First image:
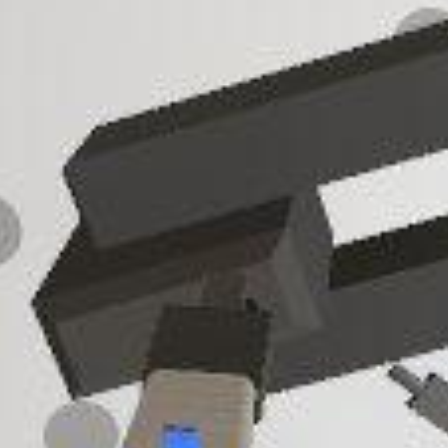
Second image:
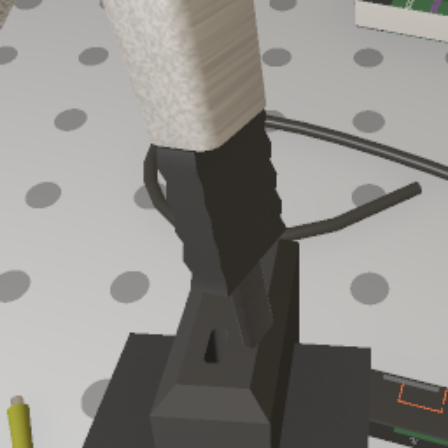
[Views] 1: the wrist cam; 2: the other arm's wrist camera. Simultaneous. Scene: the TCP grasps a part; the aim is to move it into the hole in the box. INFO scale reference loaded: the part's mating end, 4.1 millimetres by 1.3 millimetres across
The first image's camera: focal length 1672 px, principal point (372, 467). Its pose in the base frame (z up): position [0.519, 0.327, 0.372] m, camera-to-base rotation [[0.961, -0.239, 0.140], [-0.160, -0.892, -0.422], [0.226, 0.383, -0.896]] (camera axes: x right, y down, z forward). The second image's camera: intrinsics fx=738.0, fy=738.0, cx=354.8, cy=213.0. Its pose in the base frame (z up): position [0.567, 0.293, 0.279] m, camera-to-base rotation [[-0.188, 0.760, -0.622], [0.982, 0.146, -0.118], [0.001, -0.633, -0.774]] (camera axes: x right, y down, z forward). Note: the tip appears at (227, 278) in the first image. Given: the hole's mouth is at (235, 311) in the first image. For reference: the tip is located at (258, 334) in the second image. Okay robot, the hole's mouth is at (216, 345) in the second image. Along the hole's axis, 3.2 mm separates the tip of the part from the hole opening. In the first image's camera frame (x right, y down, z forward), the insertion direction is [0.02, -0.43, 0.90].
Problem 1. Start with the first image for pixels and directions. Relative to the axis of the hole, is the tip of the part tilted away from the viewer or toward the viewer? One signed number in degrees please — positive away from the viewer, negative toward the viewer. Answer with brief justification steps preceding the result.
If it were straight, the part would be seen about 20° from end-on
It's seen about 29° from end-on
Its tail end leans 29 - 20 = 9° away from the viewer, so its tip points toward the viewer
So: -9
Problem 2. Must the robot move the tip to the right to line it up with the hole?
Yes
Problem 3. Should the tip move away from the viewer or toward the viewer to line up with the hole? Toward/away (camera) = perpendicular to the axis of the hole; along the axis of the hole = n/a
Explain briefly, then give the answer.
The first image: tip at (227, 278), hole at (235, 311)
The second image: tip at (258, 334), hole at (216, 345)
Let g be the gap along the axis, d the offset away from the first image's camera, and s the offset to the right in the first image
s ≈ -1.6 mm
In the first image it looks -3.0 mm out along the axis: 0.36 g + 0.93 d + 0.01 s = -3.0
In the second image it looks 0.6 mm out along the axis: 0.69 g + 0.55 d - 0.48 s = 0.6
Solving: g = 3.3 mm, d = -4.5 mm
So: Away
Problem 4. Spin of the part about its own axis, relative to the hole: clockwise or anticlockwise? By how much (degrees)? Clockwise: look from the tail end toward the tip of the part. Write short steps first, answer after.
Across its tip, its midline runs from (205, 276) to (248, 279)
Matched to the hole, that would run from (207, 283) to (247, 272)
So it's rolled about 21° clockwise
So: 21° clockwise
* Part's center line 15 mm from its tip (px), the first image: (210, 356)
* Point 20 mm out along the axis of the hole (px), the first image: (214, 388)
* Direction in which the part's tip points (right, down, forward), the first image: [0.03, -0.57, 0.82]
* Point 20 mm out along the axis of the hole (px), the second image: (201, 182)
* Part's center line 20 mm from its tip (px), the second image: (217, 154)
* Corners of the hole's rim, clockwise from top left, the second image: (212, 328), (229, 329), (221, 363), (202, 362)
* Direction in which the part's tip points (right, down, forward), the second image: [0.10, 0.83, 0.55]
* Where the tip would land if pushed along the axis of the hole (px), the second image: (259, 356)
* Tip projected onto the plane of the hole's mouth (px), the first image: (230, 267)
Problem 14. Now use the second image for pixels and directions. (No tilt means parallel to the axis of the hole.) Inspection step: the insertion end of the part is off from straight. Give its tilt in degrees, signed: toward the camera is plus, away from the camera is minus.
5°
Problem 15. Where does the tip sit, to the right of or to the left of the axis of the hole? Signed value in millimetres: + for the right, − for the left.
4.2
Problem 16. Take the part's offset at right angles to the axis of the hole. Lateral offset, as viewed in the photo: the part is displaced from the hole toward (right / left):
Right
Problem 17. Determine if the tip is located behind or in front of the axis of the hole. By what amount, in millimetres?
2.0 mm in front
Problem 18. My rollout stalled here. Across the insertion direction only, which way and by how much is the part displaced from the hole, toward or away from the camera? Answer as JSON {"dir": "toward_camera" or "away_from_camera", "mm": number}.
{"dir": "toward_camera", "mm": 2.0}
